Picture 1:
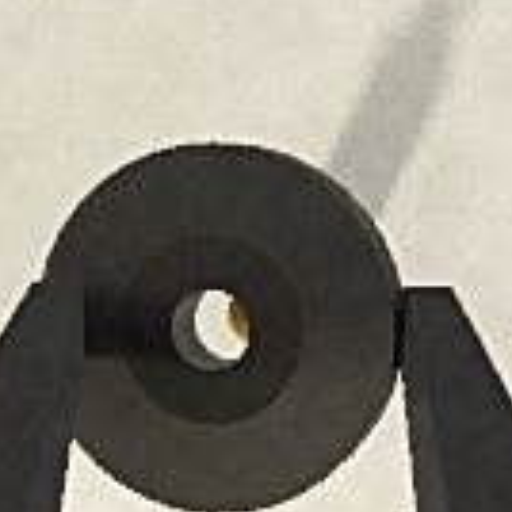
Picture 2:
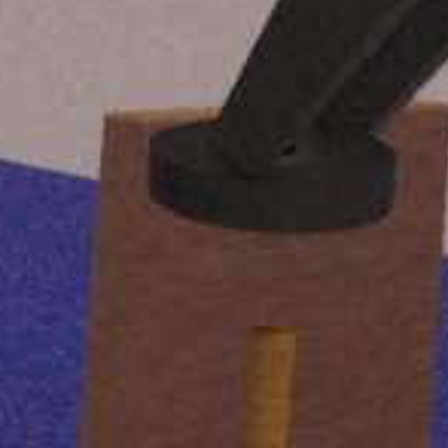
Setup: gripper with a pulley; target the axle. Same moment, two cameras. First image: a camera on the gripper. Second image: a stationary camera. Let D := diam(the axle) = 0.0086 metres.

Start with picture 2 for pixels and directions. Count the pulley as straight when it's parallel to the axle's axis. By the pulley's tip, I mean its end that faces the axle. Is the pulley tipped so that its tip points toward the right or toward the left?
Its tip points toward the right.
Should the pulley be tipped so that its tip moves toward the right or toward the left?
Its tip should move toward the left.
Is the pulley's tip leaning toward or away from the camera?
It's leaning away from the camera.
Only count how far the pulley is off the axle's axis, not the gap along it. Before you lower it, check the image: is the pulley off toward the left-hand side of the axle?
Yes
